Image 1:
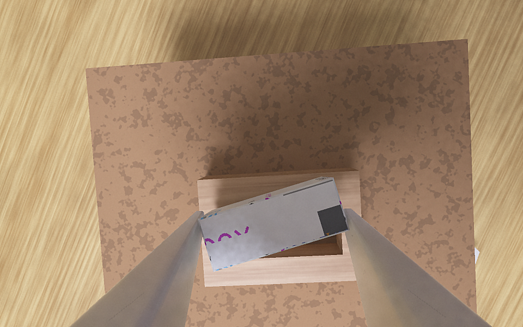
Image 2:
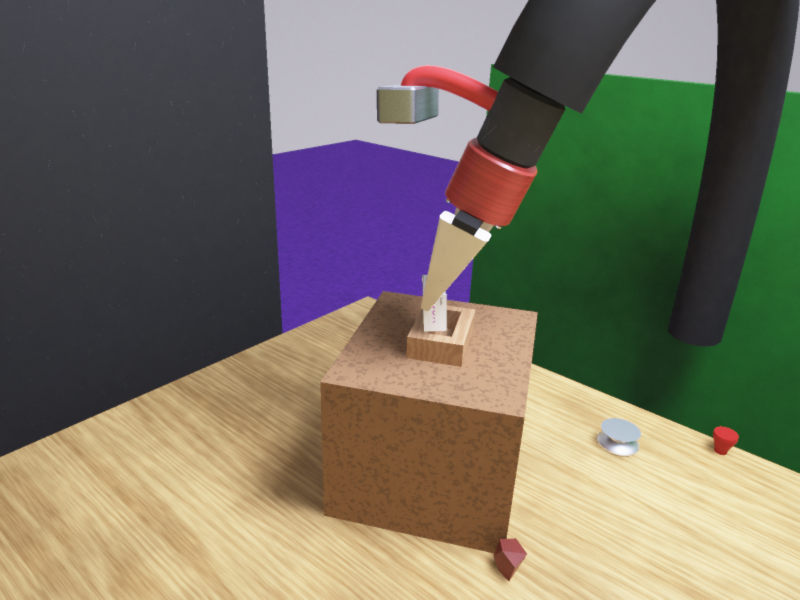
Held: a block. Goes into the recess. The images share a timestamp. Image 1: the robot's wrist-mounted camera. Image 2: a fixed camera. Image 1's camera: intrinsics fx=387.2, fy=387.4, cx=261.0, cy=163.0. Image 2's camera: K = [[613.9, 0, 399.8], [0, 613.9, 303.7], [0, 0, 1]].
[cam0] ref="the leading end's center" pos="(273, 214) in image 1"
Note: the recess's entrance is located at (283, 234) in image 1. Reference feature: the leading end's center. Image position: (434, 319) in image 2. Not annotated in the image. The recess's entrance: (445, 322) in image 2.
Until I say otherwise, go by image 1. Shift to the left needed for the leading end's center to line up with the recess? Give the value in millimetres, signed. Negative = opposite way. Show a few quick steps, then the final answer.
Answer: Leading end at (273, 214), recess at (283, 234)
Gap along the axis ≈ 2.5 mm
Pushed straight in, it lands at (273, 213)
Its miss has a component of 10.3 px to the left
Scale that way ≈ 2.52 px/mm
Offset = 10.3 / 2.52 = 4.1 mm
Final answer: -4.1

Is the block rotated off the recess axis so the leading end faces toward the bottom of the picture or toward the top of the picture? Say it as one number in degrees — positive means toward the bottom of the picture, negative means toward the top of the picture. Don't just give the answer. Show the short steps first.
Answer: Leading end at (273, 214)
30 mm back along its center line: (273, 224)
If it were straight, that would be at (270, 232)
The difference has a component of 7.9 px toward the top of the picture
At about 3.16 px/mm, that's 7.9 / 3.16 = 2.5 mm
Its tail end leans asin(2.5 / 30) = 5° that way, so its leading end points toward the bottom of the picture
Final answer: 5

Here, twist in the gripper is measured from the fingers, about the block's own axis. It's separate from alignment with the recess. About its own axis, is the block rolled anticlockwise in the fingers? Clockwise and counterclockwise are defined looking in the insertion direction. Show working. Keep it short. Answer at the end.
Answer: Across its leading end, its midline runs from (219, 230) to (326, 198)
Square in the fingers, that would run from (217, 215) to (329, 213)
So it's rolled about 16° anticlockwise
Final answer: yes

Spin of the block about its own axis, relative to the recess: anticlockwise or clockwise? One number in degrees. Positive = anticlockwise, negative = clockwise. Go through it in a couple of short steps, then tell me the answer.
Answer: Across its leading end, its midline runs from (219, 230) to (326, 198)
Matched to the recess, that would run from (217, 217) to (328, 211)
So it's rolled about 14° anticlockwise
Final answer: 14

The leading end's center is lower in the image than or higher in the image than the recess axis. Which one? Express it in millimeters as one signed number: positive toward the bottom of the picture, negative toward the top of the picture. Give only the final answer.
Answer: -8.5

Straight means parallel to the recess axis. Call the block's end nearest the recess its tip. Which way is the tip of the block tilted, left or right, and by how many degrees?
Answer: Left, 2 degrees

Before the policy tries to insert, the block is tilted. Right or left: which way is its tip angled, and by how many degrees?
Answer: Left, 2 degrees
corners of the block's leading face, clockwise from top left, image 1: (213, 210), (320, 178), (332, 218), (225, 250)
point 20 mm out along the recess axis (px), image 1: (283, 248)
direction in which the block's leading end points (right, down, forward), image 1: [0.03, 0.03, 1.00]
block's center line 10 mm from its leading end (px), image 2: (434, 308)
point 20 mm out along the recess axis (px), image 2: (447, 299)
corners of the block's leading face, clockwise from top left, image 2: (423, 309), (442, 308), (445, 331), (424, 331)
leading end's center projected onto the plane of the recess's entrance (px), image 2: (434, 322)

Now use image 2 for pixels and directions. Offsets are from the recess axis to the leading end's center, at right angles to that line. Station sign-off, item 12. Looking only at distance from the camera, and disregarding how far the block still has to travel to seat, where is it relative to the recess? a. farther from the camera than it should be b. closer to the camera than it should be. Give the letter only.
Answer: b

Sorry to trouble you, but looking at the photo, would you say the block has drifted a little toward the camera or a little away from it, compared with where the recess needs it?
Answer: toward
